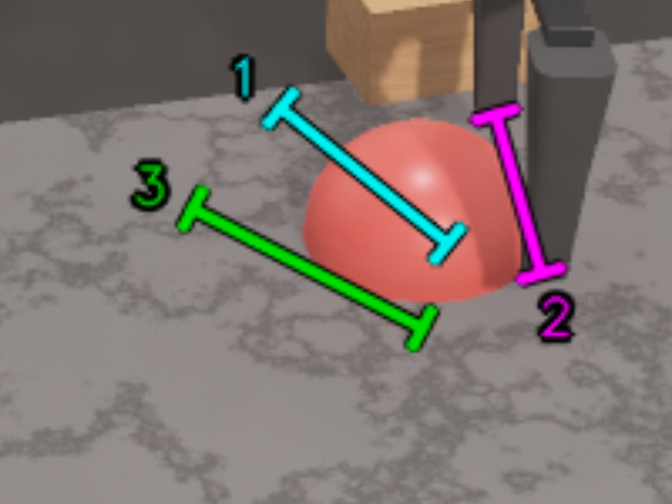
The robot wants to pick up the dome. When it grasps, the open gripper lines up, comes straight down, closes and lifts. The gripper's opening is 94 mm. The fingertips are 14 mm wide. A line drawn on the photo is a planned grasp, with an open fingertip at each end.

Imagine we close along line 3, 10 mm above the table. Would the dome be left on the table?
Yes
